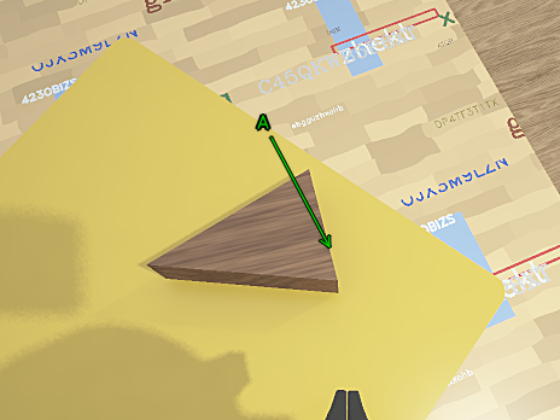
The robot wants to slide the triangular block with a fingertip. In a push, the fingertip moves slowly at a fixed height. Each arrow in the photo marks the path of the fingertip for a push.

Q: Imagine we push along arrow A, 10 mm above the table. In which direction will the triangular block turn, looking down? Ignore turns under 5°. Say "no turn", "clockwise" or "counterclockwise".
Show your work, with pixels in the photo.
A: The push goes from (271, 137) to (329, 246).
In the photo, it goes mostly down.
The center of mass is at (269, 245).
The push's line passes right of the center of mass.
Pushing down, right of the center of mass, turns it clockwise.
Answer: clockwise
